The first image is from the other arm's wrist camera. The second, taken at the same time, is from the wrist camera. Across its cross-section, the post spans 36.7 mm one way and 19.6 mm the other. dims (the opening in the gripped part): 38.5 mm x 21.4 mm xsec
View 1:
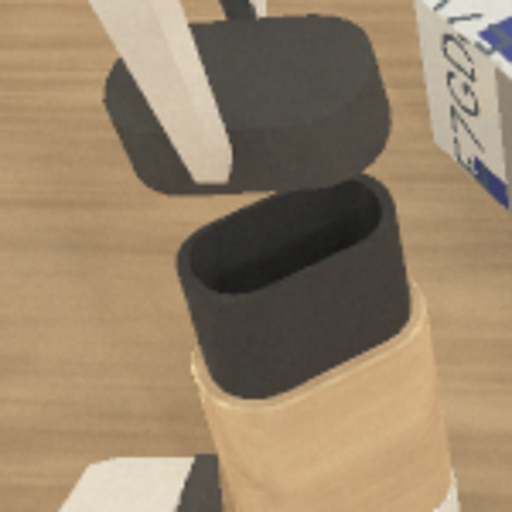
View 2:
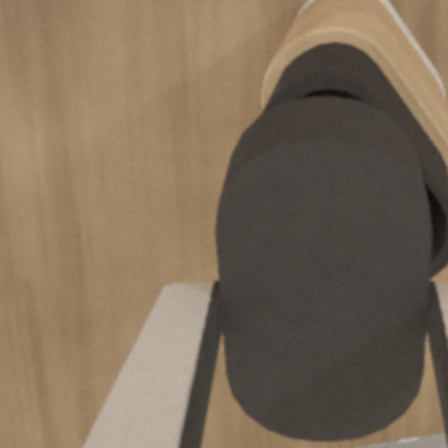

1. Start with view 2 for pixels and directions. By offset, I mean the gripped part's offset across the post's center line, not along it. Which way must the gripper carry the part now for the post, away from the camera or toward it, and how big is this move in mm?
Toward the camera, 2.0 mm.
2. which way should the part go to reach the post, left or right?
right
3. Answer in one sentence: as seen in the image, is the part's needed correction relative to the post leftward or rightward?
Its needed correction is rightward.
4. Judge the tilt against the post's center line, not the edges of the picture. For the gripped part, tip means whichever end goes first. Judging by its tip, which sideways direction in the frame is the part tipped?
Left
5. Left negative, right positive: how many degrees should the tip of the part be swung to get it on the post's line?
4°
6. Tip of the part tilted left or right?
Left
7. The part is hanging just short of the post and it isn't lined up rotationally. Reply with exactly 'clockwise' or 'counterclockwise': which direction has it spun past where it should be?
clockwise
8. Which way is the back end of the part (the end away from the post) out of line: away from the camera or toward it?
Away from the camera
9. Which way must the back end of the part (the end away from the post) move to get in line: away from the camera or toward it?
Toward it
